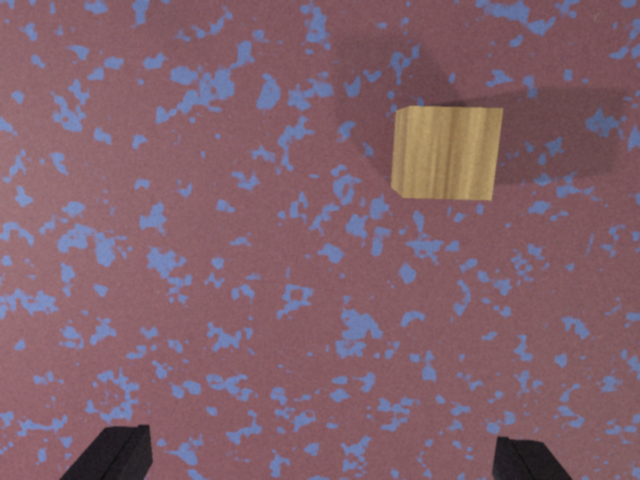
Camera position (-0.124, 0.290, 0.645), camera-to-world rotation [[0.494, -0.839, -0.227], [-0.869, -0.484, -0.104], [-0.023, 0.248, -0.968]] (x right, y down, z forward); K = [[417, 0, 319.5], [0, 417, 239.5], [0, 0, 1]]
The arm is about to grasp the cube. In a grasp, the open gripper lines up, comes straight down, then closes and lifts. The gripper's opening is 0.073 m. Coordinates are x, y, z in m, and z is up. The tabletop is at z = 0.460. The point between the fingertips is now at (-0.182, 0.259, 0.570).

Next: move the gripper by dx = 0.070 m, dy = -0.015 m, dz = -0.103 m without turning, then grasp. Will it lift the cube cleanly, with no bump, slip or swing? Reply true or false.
true

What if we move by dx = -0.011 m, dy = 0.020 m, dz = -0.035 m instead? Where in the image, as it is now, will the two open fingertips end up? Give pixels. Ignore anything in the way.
(125, 355) and (370, 363)

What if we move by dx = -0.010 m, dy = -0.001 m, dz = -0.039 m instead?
(193, 376) and (429, 383)
